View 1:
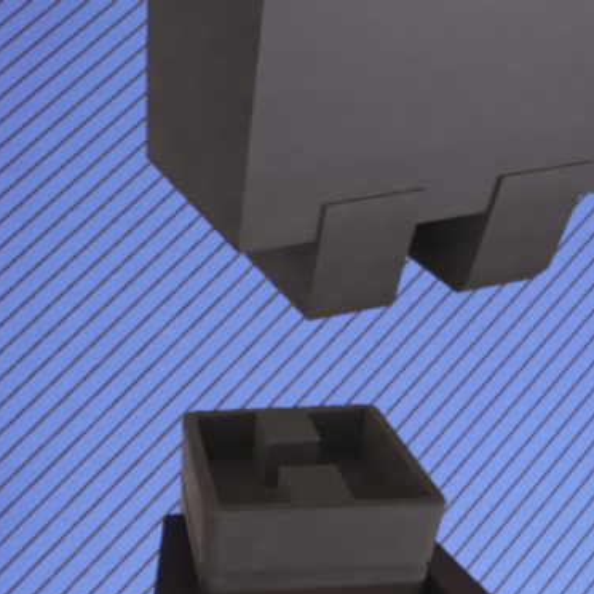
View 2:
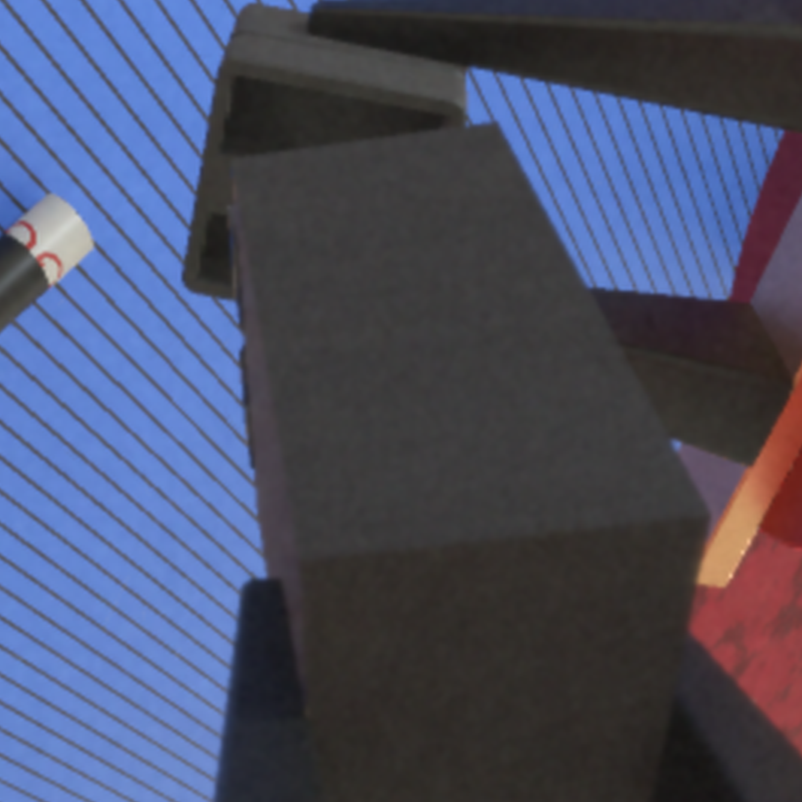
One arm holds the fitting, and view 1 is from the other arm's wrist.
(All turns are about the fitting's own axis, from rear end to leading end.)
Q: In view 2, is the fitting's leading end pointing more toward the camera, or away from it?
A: away
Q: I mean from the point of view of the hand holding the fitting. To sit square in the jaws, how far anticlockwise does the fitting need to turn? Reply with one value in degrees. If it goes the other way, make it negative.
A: -7
